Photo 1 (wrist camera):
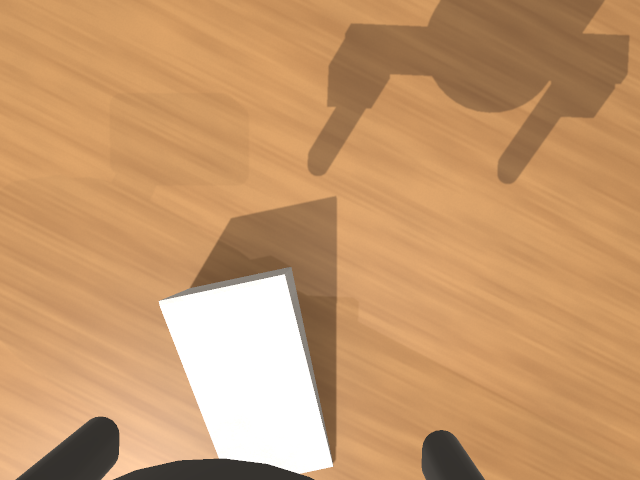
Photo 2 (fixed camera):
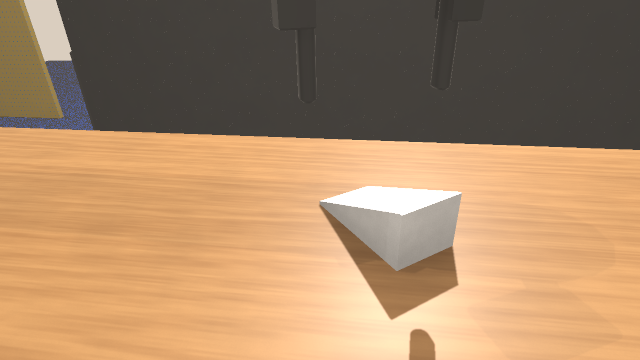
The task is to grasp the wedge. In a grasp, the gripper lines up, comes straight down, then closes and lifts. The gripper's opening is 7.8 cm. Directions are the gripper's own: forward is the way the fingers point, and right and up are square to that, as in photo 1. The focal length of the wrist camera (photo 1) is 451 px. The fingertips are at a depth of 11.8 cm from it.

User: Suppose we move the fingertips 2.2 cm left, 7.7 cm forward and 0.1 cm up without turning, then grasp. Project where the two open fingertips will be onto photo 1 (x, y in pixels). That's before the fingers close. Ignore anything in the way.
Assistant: [148, 356] and [329, 363]

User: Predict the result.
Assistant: It slips out of the fingers as they lift.

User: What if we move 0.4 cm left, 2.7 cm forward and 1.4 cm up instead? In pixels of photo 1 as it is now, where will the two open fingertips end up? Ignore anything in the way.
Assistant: [149, 358] and [391, 368]

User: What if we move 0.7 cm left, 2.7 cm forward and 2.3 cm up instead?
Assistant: [139, 330] and [383, 340]

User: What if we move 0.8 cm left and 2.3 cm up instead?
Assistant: [95, 352] and [394, 364]

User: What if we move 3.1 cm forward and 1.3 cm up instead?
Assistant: [164, 360] and [400, 369]

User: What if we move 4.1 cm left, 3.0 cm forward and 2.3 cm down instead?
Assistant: [33, 463] and [271, 472]

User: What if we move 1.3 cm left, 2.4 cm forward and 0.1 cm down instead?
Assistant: [113, 407] and [361, 417]

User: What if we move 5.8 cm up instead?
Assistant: [130, 218] and [430, 231]
